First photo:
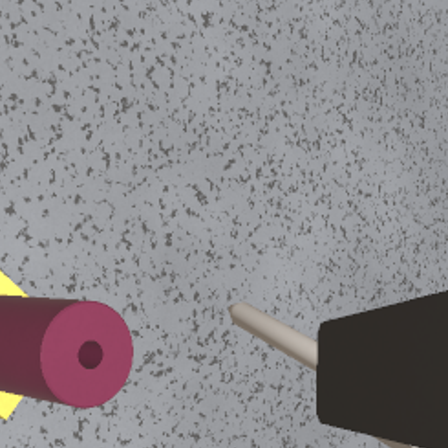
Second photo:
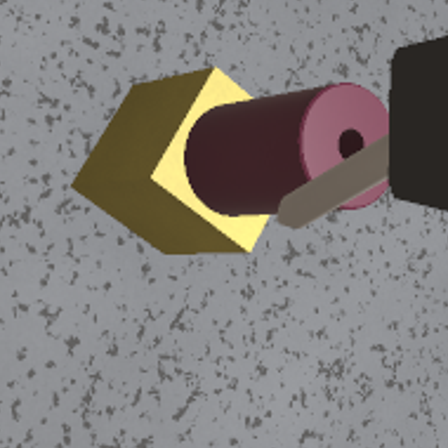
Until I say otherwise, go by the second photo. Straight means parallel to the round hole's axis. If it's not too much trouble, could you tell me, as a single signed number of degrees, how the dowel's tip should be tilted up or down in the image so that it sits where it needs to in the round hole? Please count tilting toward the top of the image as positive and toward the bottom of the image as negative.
+18°

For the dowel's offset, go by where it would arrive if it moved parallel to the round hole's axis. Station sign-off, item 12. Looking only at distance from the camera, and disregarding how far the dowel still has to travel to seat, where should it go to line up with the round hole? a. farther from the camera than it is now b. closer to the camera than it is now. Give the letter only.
a

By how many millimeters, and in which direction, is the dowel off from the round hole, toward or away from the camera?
23 mm toward the camera

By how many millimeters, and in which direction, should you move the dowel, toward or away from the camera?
23 mm away from the camera

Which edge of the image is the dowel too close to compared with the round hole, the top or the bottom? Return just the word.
bottom

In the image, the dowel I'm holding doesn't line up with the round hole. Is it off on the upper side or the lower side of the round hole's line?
lower

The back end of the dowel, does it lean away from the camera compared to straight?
Yes
